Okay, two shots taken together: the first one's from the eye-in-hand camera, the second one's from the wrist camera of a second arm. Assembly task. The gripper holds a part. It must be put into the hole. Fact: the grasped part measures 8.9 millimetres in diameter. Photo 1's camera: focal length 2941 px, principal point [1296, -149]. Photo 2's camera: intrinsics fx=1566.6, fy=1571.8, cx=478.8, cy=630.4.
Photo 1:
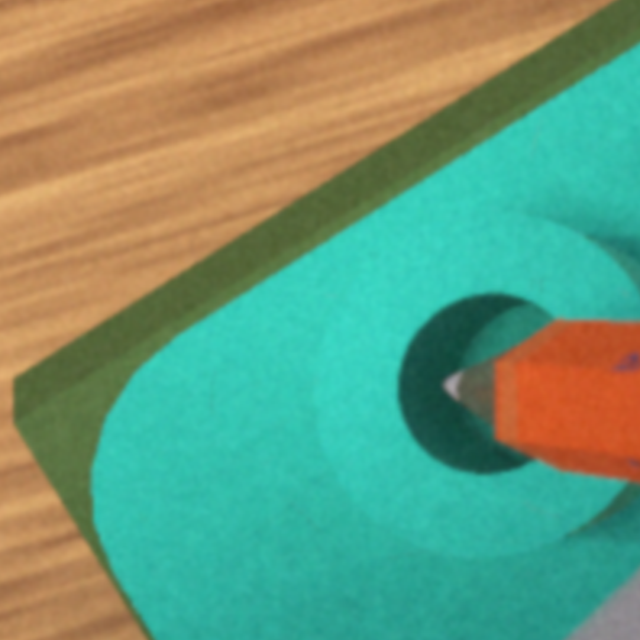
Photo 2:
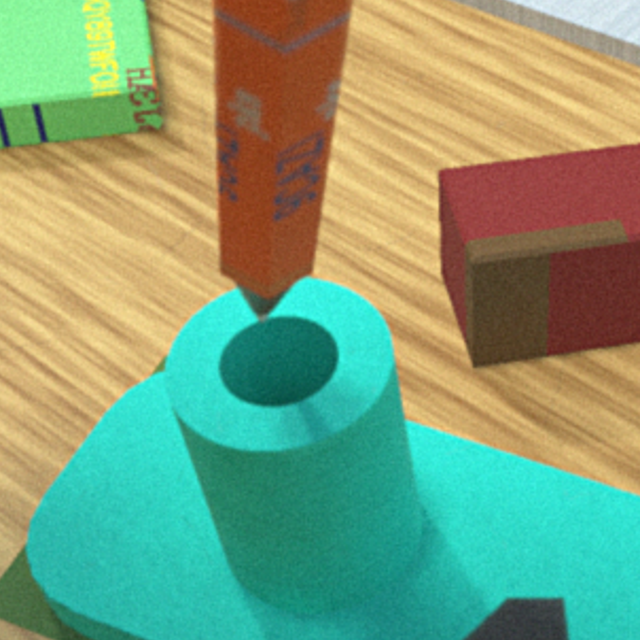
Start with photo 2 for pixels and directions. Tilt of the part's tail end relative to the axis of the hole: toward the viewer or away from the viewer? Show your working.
If it were straight, the part would be seen about 45° from end-on
It's seen about 18° from end-on
Its tail end leans 45 - 18 = 27° toward the viewer, so its leading end points away from the viewer
So: Toward
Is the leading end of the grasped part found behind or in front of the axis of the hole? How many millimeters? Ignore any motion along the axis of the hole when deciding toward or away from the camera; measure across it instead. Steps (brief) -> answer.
Leading end at [261, 317], hole at [278, 360]
Gap along the axis ≈ 4.5 mm
Pushed straight in, it lands at [270, 350]
Its miss has a component of 12.3 px away from the viewer
Scale that way ≈ 7.58 px/mm
Offset = 12.3 / 7.58 = 1.6 mm
So: Behind, 1.6 mm
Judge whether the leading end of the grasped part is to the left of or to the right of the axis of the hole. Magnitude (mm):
Left, 0.6 mm
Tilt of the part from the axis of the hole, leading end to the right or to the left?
Left
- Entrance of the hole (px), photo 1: [489, 383]
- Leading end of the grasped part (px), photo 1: [451, 385]
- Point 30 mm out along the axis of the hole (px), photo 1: [411, 383]
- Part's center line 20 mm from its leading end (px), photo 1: [570, 395]
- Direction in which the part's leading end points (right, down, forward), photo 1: [-0.58, 0.11, 0.81]
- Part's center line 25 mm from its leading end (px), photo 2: [267, 217]
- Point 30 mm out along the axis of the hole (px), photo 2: [213, 107]
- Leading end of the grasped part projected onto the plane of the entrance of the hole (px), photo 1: [462, 384]
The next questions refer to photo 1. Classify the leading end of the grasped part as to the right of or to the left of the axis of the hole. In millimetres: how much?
Left, 1.7 mm
